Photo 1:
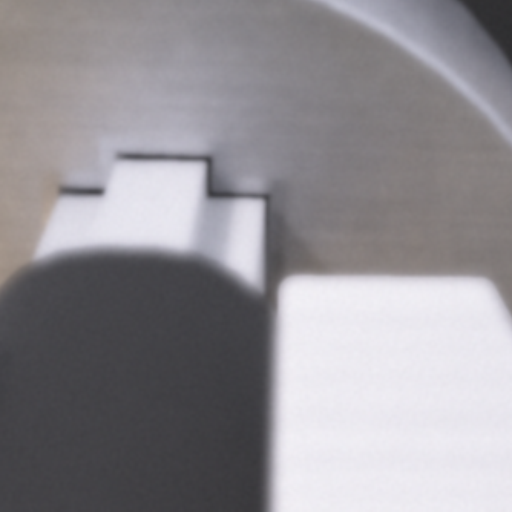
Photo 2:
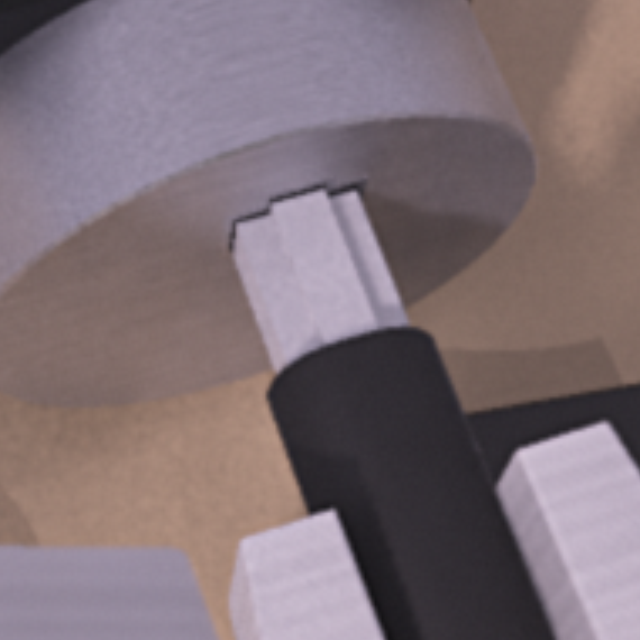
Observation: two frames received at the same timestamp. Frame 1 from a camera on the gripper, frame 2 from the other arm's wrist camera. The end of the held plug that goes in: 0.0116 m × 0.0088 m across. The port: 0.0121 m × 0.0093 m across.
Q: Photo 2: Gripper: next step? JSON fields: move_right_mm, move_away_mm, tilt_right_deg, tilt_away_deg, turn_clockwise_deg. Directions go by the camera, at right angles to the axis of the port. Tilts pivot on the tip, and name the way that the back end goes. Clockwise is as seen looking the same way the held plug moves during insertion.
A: {"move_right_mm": 0.0, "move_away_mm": -0.1, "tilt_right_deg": 1, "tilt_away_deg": 1, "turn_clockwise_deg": 1}
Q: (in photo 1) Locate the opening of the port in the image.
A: (163, 246)
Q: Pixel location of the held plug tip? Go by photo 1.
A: (163, 249)
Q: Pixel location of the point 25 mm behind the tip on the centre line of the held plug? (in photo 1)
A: (106, 482)
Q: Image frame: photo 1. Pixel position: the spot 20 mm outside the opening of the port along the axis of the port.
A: (127, 427)
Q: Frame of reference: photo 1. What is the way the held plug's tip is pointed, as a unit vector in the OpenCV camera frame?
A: [0.04, -0.30, 0.95]
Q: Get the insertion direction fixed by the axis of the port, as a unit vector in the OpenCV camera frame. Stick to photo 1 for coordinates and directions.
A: [0.03, -0.31, 0.95]
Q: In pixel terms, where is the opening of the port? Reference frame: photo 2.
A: (292, 218)
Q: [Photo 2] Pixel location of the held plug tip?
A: (293, 221)
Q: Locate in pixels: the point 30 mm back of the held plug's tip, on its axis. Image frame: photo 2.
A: (405, 516)
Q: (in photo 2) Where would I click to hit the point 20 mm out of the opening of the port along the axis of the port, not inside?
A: (368, 410)
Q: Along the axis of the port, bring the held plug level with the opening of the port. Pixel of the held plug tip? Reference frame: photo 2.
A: (292, 218)
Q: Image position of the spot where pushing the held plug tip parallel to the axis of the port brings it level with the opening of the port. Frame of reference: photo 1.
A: (163, 247)
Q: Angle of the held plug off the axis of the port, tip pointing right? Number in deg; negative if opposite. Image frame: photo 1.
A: 1
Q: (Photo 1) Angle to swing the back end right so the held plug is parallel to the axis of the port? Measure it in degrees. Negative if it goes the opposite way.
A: 1
